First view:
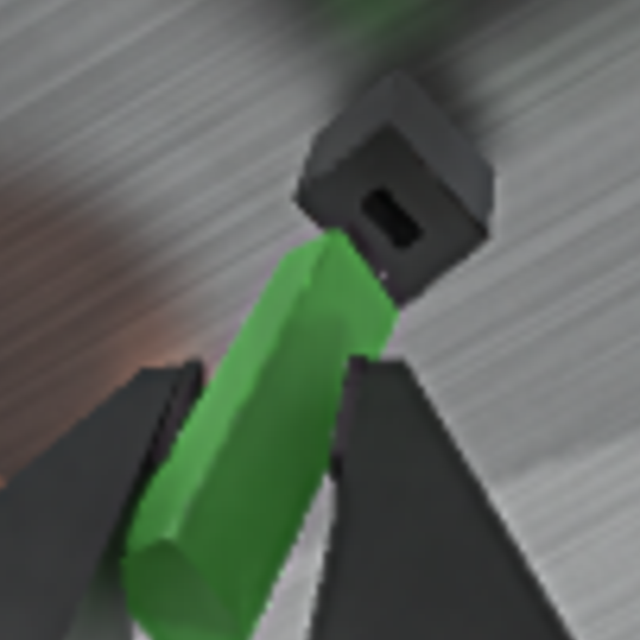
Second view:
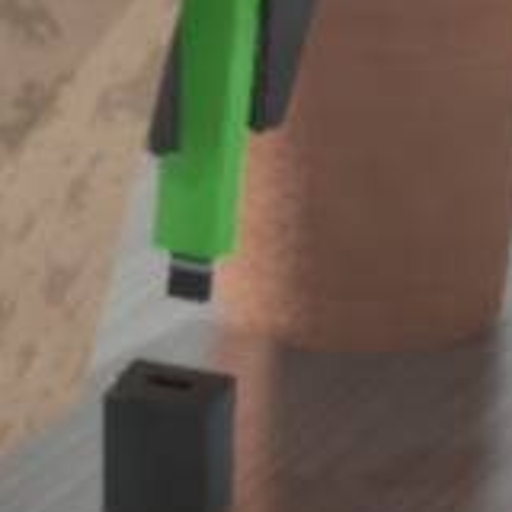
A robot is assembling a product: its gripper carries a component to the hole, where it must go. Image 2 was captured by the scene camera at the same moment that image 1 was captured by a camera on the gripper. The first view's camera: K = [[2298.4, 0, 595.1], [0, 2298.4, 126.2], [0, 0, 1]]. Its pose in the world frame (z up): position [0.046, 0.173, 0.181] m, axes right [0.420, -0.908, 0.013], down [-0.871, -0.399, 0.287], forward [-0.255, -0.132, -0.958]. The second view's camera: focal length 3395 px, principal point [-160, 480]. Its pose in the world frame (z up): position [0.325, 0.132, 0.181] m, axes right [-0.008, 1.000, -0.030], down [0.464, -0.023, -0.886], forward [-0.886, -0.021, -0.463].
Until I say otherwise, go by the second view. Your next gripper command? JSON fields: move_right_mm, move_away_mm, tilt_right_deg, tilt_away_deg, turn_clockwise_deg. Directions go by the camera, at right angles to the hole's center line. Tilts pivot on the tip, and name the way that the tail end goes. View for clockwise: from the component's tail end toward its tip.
{"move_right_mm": -1.8, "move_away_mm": 0.1, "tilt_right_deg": -4, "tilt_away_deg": -11, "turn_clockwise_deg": -8}

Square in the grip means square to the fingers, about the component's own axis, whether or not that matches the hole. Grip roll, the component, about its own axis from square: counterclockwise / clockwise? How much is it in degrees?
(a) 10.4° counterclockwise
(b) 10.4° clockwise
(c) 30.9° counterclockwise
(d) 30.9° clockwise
c
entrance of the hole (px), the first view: [391, 219]
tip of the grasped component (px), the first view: [359, 252]
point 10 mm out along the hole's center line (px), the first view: [381, 264]
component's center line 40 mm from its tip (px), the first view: [191, 578]
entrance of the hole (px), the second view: [169, 382]
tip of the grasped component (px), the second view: [188, 298]
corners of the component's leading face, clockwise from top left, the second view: [164, 296], [173, 292], [212, 301], [203, 304]
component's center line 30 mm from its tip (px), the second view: [213, 23]
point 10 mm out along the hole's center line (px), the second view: [171, 299]
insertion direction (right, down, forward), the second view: [0.03, 0.89, 0.46]
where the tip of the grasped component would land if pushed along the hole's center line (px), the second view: [186, 383]
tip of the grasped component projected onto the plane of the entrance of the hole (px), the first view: [370, 206]
